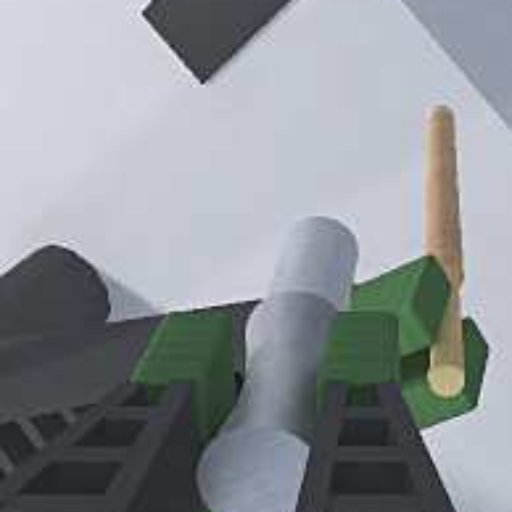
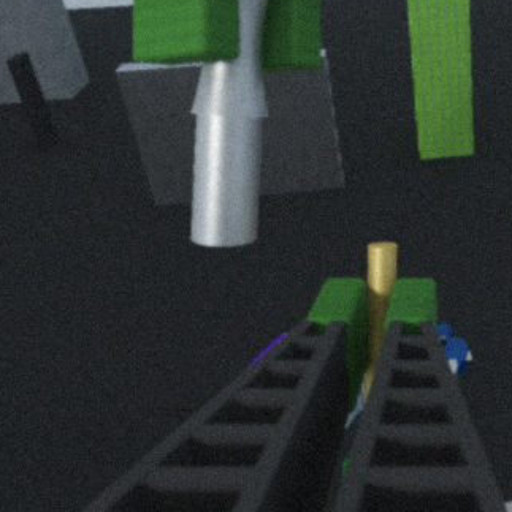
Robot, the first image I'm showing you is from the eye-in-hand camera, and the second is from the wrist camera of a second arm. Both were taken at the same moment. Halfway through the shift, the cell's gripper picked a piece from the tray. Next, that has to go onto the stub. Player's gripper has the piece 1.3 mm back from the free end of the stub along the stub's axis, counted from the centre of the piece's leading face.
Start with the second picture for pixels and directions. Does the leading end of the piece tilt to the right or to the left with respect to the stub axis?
left
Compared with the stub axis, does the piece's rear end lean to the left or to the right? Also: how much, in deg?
right, 2 degrees
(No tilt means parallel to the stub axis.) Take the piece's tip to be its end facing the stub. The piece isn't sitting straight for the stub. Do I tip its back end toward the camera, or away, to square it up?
Away
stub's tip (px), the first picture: (446, 381)
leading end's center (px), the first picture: (320, 250)
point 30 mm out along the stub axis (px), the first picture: (450, 508)
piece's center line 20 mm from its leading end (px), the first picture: (301, 324)
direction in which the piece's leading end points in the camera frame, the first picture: [0.01, -0.33, 0.95]
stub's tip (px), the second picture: (382, 245)
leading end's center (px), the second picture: (224, 239)
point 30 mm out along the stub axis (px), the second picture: (386, 88)
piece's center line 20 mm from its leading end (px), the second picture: (229, 130)
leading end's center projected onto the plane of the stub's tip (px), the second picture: (224, 246)
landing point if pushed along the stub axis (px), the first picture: (321, 246)
